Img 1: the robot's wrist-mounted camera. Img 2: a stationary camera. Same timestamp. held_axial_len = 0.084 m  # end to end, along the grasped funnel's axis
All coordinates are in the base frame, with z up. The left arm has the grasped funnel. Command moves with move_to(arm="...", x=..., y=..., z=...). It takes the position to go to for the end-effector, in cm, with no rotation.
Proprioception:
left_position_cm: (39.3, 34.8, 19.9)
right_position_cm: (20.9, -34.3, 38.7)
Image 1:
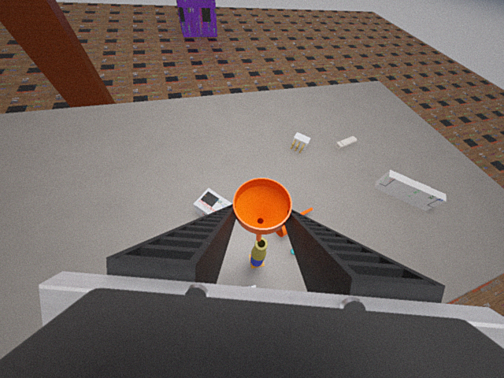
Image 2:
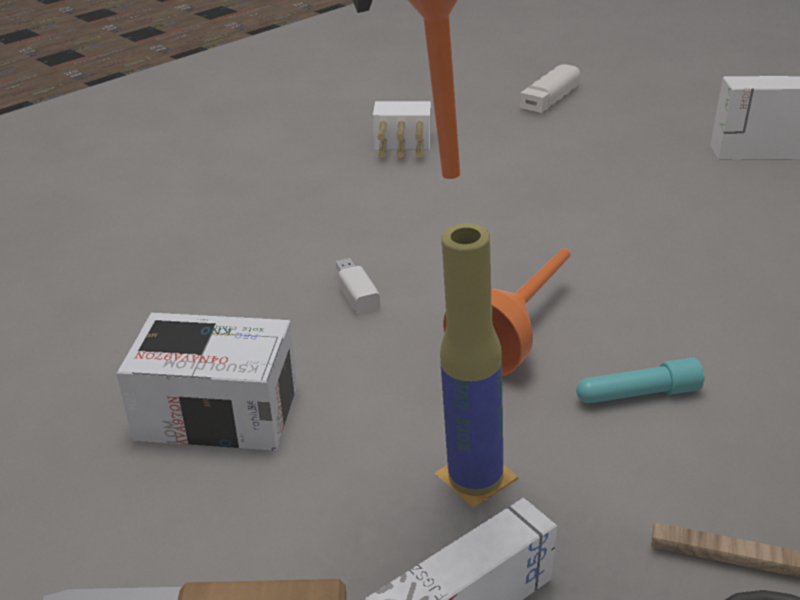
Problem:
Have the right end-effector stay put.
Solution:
move_to(arm="right", x=20.9, y=-34.3, z=38.7)
